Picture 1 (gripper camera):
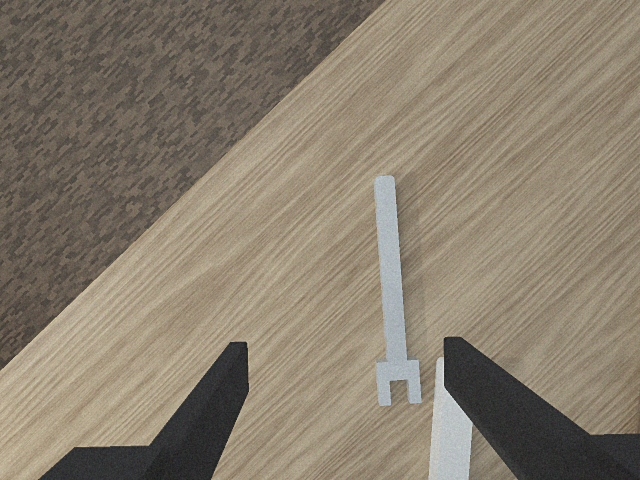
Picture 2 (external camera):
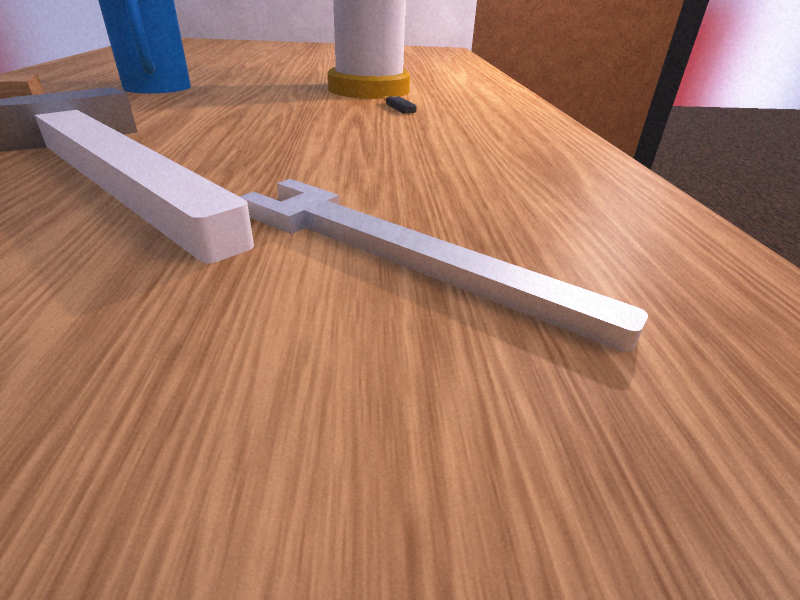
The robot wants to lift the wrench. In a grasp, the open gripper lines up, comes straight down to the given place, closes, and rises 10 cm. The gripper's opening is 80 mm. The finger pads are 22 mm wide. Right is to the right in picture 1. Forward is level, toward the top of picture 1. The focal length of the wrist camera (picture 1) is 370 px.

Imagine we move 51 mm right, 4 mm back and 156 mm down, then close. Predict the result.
It's held firmly, and lifts cleanly.

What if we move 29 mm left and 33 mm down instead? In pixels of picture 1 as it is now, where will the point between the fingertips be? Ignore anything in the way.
[282, 340]

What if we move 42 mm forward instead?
[346, 262]

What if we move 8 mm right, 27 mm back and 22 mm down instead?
[358, 404]

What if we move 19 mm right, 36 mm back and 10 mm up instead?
[397, 465]
